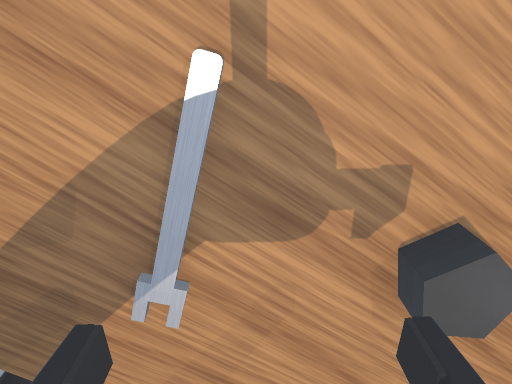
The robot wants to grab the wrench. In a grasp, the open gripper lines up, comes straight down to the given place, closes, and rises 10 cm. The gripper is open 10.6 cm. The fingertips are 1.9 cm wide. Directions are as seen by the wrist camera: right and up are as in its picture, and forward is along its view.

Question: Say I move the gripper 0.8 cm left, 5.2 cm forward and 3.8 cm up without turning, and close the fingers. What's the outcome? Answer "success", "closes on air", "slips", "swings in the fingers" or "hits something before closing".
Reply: success

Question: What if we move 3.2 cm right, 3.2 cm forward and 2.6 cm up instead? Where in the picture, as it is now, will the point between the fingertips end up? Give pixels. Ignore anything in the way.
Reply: [324, 251]

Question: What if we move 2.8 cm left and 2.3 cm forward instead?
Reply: [191, 314]

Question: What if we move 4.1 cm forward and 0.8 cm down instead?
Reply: [255, 315]

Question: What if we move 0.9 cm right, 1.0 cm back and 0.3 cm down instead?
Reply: [282, 364]

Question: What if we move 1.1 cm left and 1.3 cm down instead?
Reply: [226, 376]
